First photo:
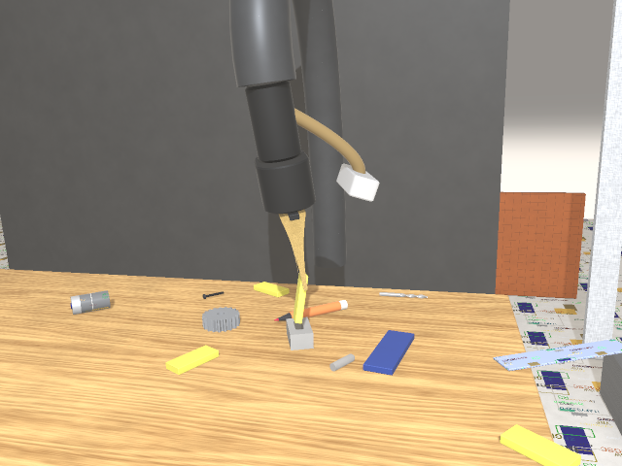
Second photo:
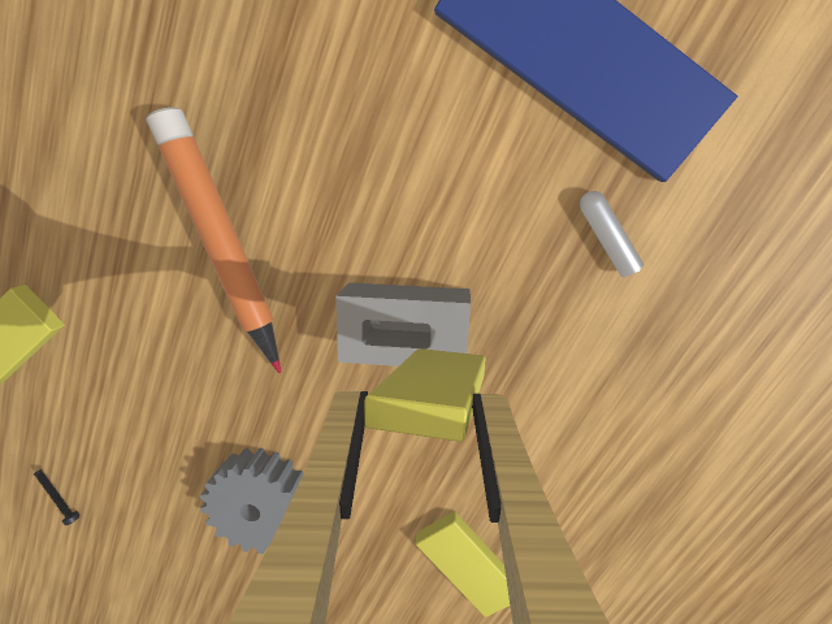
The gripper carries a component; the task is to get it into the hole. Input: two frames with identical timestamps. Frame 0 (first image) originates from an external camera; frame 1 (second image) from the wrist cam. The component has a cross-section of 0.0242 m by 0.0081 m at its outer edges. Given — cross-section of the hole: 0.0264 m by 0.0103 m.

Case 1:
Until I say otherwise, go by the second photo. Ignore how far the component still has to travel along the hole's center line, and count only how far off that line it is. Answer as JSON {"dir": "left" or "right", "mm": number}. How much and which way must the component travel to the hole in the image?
{"dir": "left", "mm": 21}

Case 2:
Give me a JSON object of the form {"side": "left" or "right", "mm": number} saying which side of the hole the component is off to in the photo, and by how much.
{"side": "right", "mm": 21}

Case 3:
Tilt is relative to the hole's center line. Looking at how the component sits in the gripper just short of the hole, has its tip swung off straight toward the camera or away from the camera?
Its tip has swung 9.3° away from the camera.

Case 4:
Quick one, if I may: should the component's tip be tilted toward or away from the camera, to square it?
Toward

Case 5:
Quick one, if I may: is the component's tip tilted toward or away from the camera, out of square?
Away

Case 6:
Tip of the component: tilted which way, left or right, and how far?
9.1° to the right
